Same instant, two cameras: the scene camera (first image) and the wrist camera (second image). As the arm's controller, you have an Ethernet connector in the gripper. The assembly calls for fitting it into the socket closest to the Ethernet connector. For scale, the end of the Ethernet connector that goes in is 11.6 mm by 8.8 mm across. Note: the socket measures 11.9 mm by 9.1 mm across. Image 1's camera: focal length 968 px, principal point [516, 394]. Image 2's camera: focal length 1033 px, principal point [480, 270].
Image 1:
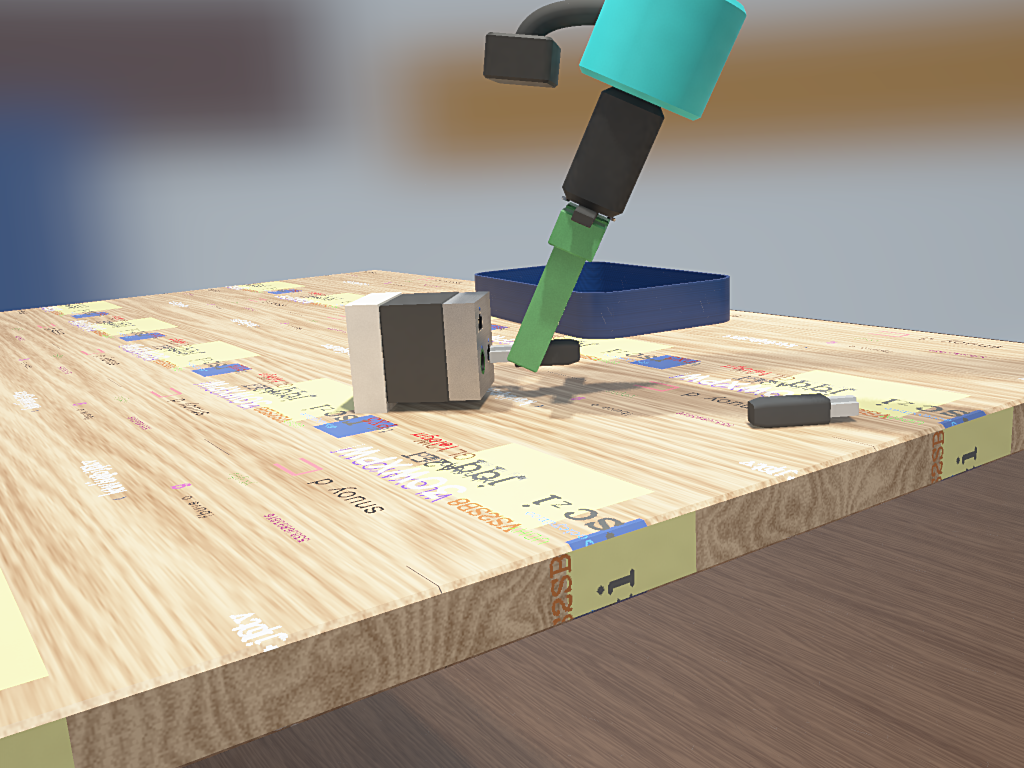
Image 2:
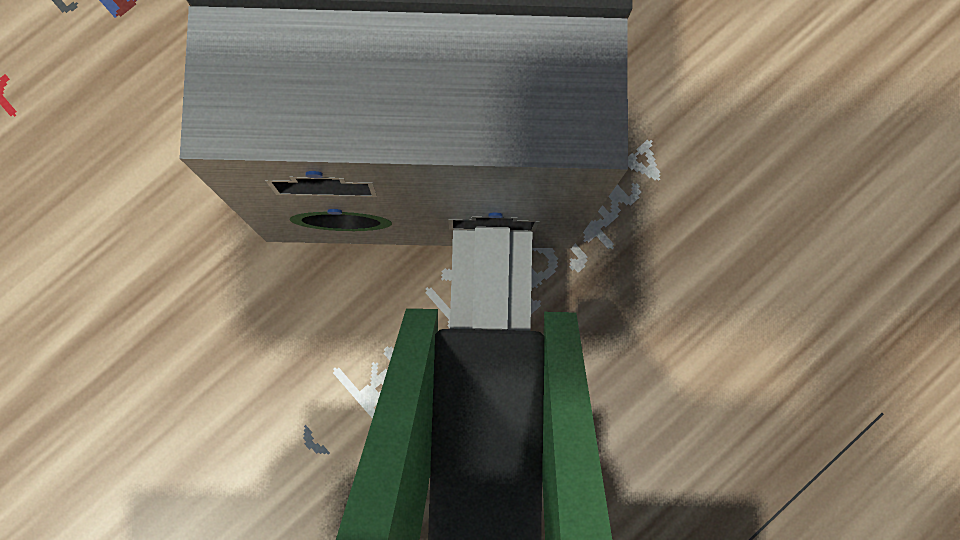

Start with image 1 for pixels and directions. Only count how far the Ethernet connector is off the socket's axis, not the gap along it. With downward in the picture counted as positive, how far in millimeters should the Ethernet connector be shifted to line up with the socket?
-1 mm
